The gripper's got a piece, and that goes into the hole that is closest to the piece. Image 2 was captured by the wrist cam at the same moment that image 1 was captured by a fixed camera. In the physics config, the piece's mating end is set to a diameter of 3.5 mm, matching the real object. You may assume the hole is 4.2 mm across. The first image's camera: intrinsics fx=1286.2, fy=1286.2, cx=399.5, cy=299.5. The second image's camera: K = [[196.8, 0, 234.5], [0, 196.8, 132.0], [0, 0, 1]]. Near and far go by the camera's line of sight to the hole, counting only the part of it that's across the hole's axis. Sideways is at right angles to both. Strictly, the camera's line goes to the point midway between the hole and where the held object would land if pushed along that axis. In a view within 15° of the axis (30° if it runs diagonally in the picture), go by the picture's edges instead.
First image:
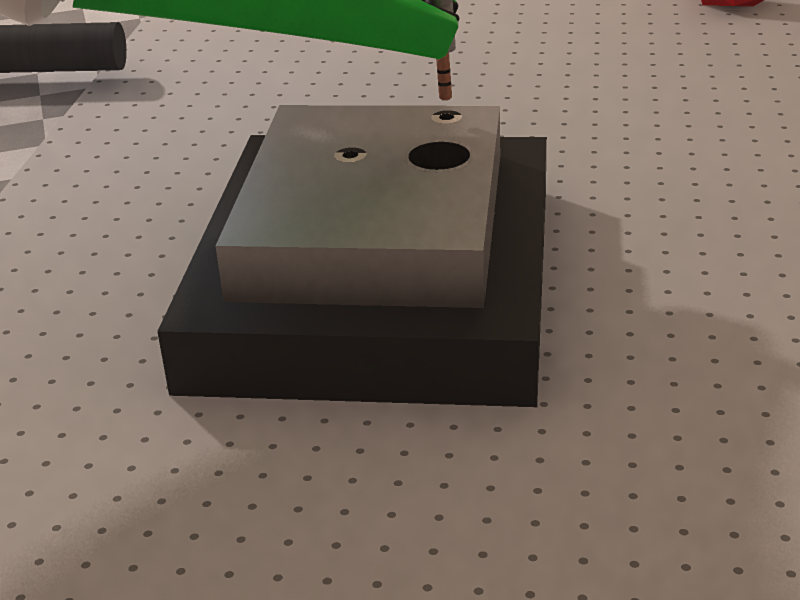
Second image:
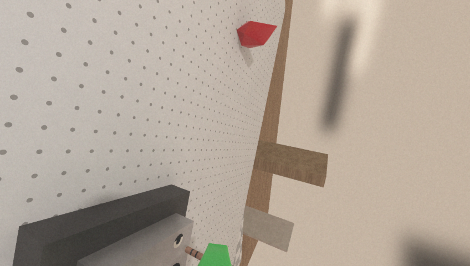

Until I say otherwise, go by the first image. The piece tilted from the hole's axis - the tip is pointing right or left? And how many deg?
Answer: Right, 2°
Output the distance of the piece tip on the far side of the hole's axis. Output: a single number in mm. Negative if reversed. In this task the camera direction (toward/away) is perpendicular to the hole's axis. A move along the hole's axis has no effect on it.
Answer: -2
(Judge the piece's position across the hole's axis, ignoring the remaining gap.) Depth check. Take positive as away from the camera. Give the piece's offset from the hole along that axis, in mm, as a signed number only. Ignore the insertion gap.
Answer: -2
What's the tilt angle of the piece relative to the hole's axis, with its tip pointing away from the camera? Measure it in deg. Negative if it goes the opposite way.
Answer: -2
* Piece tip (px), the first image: [445, 98]
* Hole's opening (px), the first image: [446, 117]
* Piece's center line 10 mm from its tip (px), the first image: [443, 63]
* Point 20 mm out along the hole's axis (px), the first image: [444, 47]
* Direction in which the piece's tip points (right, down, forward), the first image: [0.09, 0.85, 0.52]
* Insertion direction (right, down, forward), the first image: [0.05, 0.84, 0.55]
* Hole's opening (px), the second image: [178, 240]
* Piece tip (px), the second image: [186, 248]
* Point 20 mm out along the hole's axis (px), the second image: [205, 254]
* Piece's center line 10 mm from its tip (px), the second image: [199, 256]
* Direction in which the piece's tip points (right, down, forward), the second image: [-0.89, -0.16, 0.43]
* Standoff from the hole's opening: 6 mm
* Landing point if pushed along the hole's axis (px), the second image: [177, 244]
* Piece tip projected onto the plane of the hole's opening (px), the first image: [446, 120]
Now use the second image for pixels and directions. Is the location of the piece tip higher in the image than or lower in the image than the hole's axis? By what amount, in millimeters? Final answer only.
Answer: Lower, 2 mm
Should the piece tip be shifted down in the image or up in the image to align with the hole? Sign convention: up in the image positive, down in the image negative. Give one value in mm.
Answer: 2
